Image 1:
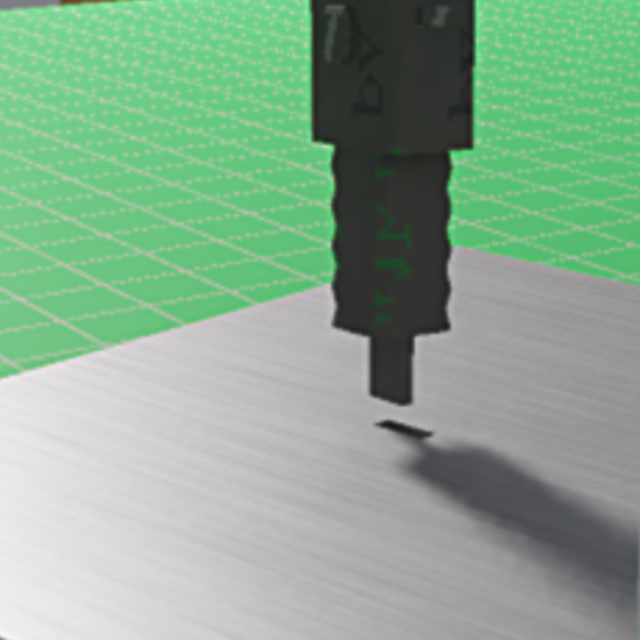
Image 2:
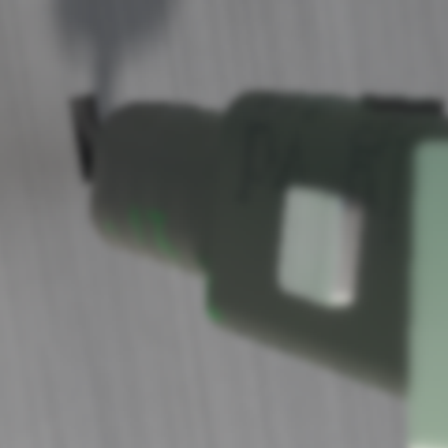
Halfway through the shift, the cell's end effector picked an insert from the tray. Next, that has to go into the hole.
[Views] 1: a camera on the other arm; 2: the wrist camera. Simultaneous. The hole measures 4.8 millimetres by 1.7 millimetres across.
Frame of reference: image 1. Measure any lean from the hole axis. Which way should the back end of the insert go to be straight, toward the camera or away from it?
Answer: Toward the camera, by 6°.
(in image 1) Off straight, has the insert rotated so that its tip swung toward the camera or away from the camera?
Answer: Toward the camera
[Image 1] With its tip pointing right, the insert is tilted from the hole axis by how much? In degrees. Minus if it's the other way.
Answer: 0
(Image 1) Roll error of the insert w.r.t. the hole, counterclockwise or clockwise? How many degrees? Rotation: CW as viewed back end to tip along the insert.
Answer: clockwise, 14°
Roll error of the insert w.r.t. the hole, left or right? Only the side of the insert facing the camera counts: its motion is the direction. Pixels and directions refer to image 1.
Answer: left
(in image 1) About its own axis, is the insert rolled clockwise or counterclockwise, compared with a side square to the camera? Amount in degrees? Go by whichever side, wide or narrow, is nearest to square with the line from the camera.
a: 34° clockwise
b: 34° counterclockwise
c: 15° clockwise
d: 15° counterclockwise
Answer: b
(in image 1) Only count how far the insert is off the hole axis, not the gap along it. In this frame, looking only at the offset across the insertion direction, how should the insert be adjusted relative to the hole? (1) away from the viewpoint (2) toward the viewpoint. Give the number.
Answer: 2
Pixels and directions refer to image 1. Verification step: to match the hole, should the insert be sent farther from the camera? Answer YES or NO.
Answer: NO
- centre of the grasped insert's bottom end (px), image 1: [390, 400]
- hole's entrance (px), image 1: [404, 429]
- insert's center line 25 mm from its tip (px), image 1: [391, 47]
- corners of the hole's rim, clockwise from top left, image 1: [372, 424], [387, 419], [436, 433], [421, 439]
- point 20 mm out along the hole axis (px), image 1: [403, 156]
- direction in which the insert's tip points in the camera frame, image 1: [-0.01, 0.95, 0.32]
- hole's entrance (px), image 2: [88, 138]
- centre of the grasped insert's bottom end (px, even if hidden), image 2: [110, 164]
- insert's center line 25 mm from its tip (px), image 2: [359, 234]
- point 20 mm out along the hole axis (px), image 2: [301, 153]
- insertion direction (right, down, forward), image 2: [-0.51, -0.12, 0.85]
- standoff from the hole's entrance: 0.19 cm
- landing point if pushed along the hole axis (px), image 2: [92, 162]
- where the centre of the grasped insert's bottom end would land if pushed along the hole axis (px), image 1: [391, 425]
